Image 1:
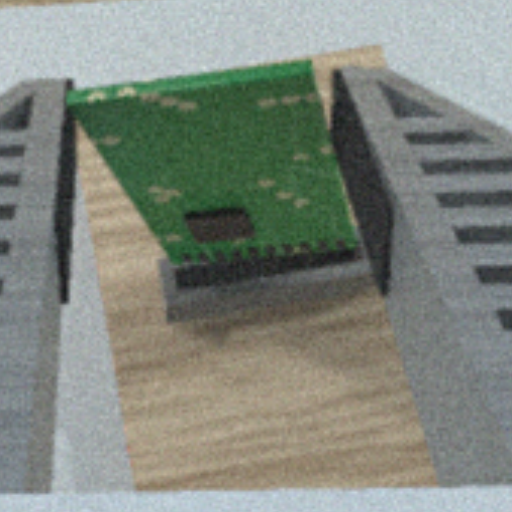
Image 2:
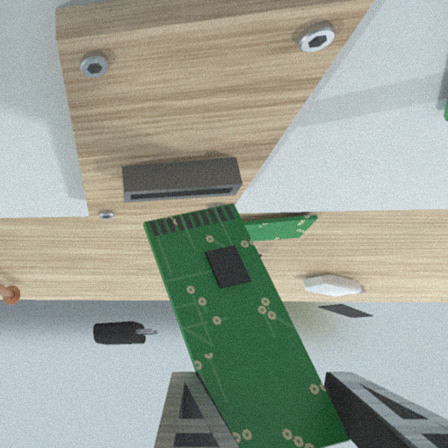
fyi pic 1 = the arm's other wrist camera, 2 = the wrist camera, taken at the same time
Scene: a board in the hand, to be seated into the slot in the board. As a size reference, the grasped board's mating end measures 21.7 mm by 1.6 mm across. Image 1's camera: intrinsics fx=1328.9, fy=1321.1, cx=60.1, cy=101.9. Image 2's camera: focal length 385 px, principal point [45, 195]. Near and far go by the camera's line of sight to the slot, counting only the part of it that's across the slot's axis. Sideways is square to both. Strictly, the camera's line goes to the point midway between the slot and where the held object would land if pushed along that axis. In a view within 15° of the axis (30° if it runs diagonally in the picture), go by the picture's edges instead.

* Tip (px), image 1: [263, 250]
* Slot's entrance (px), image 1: [268, 264]
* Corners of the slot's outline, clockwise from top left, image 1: [172, 268], [359, 237], [365, 260], [177, 291]
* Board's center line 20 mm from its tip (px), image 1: [236, 192]
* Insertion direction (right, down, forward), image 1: [0.06, 0.46, 0.88]
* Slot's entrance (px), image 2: [180, 193]
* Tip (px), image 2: [188, 213]
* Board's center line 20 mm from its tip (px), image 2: [224, 298]
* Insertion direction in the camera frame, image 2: [0.00, -0.91, 0.42]
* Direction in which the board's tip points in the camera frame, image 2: [-0.21, -0.87, 0.46]
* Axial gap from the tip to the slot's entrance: 5.1 mm
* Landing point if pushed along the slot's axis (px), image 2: [184, 193]
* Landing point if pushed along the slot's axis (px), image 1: [260, 265]
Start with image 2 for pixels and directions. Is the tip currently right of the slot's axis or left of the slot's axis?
Right
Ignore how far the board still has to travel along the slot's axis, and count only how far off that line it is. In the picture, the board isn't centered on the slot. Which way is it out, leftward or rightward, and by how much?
Rightward, 1.0 mm
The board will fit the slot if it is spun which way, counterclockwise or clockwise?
counterclockwise
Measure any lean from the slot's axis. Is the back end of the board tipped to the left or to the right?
right
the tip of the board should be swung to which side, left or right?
right
